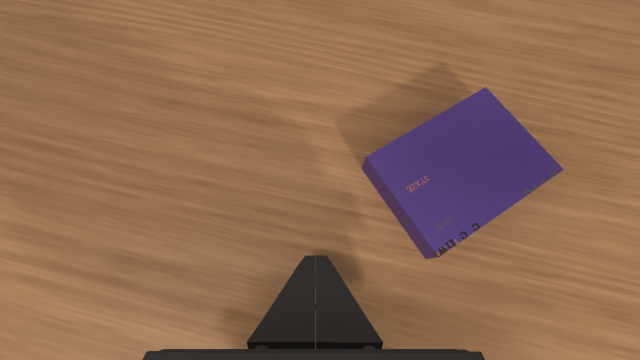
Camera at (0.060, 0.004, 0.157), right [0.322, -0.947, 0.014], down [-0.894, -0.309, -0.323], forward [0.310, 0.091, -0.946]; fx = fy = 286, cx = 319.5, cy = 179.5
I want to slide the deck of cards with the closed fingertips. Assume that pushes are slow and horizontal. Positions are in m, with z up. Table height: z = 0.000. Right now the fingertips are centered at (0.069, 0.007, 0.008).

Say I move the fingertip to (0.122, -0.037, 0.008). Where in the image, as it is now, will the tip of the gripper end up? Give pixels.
(422, 190)

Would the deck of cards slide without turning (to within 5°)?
Yes
